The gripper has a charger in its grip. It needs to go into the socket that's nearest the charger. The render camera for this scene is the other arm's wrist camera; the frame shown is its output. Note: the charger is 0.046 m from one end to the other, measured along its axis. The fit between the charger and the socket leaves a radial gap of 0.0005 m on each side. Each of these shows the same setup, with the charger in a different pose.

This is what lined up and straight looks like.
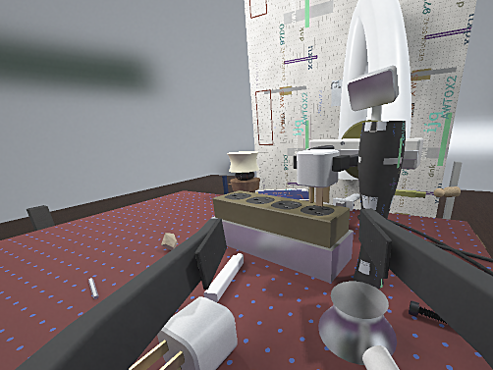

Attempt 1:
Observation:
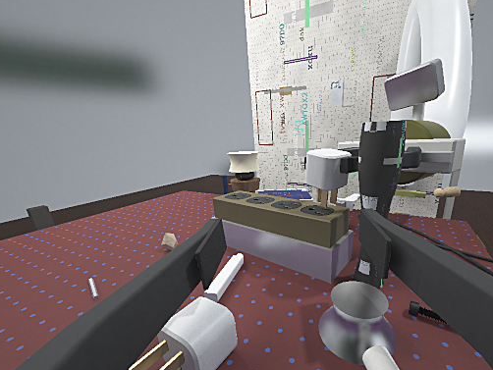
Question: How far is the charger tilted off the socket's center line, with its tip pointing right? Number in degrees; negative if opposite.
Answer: -4
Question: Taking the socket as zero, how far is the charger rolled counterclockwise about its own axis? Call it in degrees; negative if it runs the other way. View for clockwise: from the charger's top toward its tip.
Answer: -14
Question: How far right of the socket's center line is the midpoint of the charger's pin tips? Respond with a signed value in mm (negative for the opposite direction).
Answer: +5.7
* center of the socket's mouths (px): [317, 210]
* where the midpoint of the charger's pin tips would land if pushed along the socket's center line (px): [323, 209]

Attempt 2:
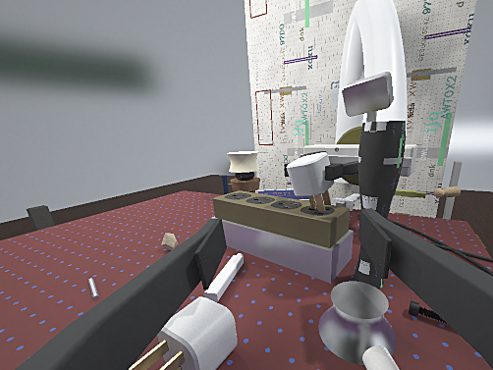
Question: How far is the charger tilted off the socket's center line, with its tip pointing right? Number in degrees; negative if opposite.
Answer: +15
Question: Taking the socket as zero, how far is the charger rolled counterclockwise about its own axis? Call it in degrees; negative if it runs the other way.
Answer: 0
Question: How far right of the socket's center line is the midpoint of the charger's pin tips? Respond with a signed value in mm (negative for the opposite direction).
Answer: +2.4
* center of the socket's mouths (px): [317, 210]
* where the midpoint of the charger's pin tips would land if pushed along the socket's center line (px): [319, 210]

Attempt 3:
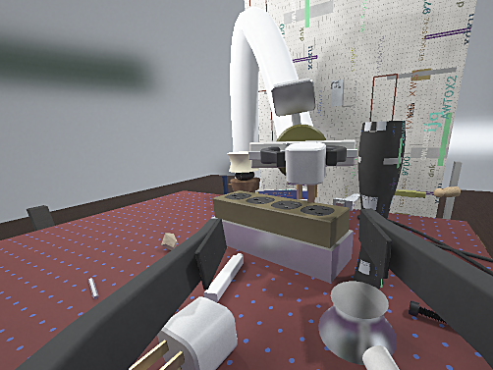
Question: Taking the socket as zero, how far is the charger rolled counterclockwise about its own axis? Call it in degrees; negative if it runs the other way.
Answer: +20
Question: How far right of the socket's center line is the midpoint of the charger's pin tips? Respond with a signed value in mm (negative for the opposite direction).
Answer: -9.6
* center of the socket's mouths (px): [317, 210]
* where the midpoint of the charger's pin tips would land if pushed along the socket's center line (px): [306, 212]

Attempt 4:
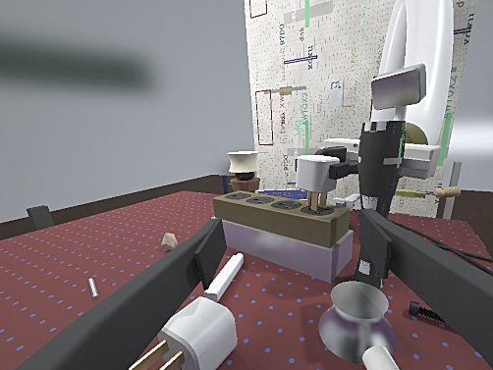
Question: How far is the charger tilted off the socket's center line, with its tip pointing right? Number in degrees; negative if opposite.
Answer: -5
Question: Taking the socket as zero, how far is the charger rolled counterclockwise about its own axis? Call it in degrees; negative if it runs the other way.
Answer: -9
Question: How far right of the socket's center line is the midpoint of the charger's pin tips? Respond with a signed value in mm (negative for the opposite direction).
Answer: -3.1
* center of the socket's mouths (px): [317, 210]
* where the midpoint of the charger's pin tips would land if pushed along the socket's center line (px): [313, 208]

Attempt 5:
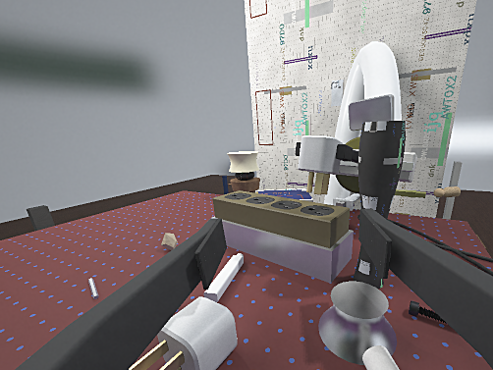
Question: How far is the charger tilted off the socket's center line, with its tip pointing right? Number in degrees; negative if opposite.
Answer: -7
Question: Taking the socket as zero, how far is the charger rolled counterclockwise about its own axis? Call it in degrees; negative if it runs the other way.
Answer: +2
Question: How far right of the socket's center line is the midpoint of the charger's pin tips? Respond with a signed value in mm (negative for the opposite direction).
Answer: -2.1
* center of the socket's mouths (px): [317, 210]
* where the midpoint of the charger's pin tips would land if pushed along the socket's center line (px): [314, 211]

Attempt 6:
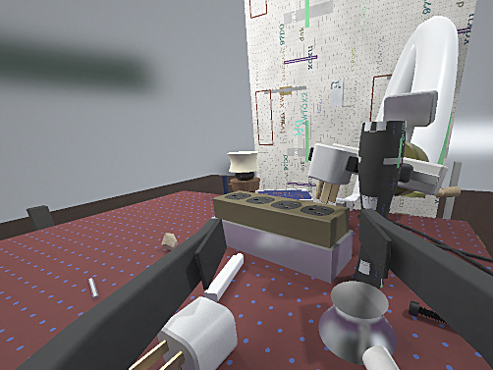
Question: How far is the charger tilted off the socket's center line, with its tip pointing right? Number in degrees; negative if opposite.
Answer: -13
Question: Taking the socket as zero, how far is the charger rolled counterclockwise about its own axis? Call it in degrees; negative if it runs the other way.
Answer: -7
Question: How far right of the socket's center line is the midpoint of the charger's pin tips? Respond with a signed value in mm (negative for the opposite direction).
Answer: +4.7
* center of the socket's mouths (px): [317, 210]
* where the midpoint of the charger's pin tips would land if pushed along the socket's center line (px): [322, 211]

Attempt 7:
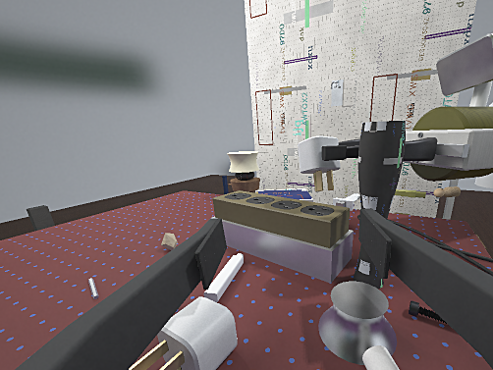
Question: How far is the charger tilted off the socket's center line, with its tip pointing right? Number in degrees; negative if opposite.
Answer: +6
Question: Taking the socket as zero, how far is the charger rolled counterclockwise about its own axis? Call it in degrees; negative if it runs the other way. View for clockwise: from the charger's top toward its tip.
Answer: -21
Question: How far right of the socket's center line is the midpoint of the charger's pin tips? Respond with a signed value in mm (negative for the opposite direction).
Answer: +3.8
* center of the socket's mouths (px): [317, 210]
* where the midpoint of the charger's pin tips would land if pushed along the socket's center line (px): [321, 207]
